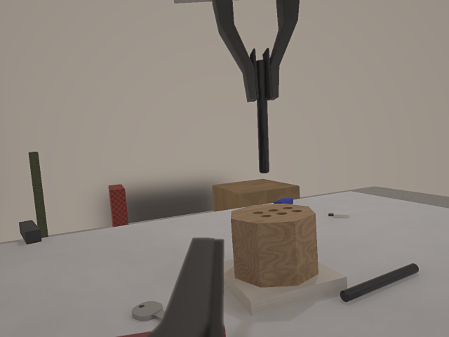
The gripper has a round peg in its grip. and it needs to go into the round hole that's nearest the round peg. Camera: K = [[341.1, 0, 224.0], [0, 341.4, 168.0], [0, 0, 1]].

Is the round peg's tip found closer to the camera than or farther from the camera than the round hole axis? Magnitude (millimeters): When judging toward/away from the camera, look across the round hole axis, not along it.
Can't tell exactly from this view: probably between 5.0 mm closer and 9.0 mm farther. A closer look or another angle would help.
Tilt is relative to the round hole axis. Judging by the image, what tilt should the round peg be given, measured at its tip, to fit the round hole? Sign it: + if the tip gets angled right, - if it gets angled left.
2°
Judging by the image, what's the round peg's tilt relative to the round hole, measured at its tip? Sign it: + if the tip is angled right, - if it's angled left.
-2°
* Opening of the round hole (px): [265, 216]
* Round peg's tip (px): [264, 172]
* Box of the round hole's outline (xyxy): [260, 214, 271, 217]
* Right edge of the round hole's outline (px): [271, 215]
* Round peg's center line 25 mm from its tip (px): [263, 138]
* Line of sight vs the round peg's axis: 81 degrees
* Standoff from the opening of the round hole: 31.8 mm
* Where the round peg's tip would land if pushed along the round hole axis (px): [266, 215]
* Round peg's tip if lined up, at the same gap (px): [263, 172]
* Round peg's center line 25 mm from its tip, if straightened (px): [262, 138]
